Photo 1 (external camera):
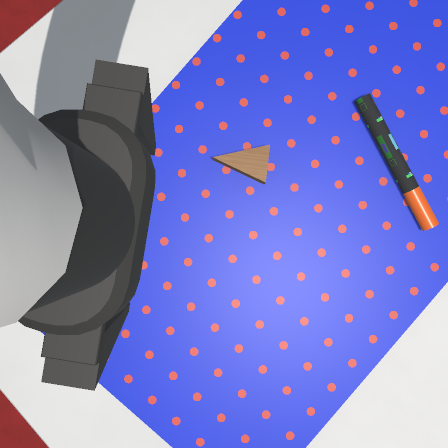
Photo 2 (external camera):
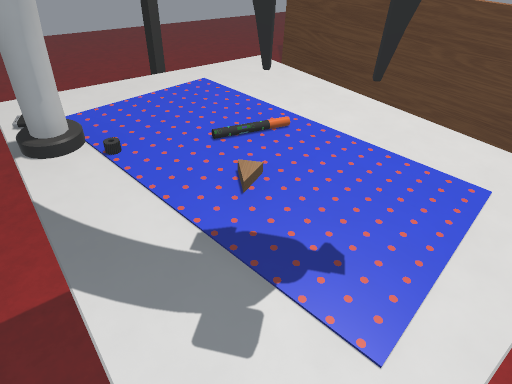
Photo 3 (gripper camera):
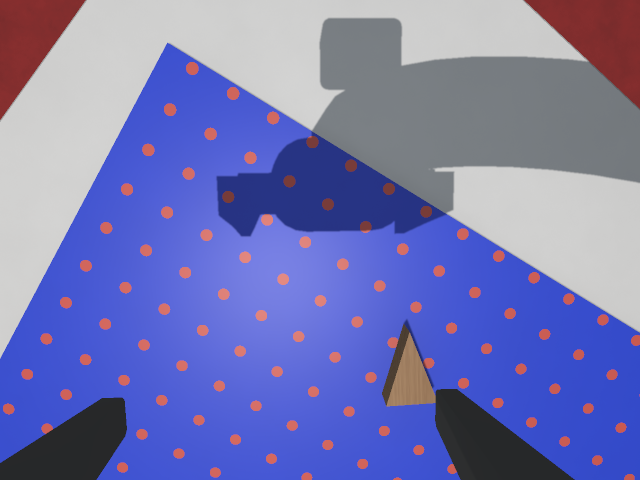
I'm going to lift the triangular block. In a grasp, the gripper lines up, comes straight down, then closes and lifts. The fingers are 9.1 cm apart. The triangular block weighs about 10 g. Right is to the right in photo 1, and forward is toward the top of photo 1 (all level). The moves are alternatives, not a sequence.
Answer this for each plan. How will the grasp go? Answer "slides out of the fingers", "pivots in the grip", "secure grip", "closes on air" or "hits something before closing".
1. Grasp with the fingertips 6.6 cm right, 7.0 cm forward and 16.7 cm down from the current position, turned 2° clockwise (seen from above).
secure grip
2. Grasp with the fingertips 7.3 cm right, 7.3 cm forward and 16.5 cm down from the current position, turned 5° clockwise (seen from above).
secure grip
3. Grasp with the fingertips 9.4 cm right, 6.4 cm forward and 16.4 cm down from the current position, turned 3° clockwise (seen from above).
secure grip
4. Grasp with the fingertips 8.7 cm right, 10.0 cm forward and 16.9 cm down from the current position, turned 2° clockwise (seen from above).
hits something before closing
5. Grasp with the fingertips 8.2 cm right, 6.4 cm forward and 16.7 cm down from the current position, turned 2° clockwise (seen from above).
secure grip
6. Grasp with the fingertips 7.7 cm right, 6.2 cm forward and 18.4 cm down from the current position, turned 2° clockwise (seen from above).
hits something before closing
